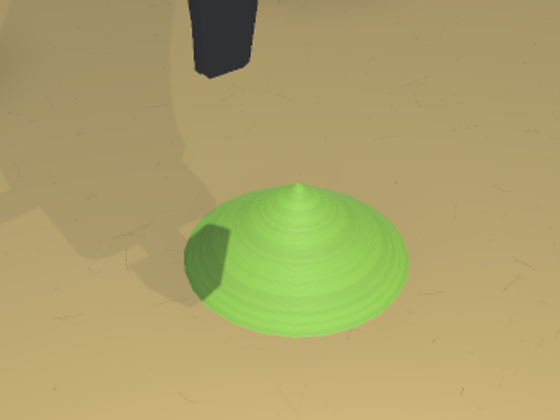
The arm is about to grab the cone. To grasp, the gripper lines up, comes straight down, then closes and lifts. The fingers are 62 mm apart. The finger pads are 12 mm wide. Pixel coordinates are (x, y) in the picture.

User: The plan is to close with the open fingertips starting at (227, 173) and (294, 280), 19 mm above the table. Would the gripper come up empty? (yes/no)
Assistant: yes
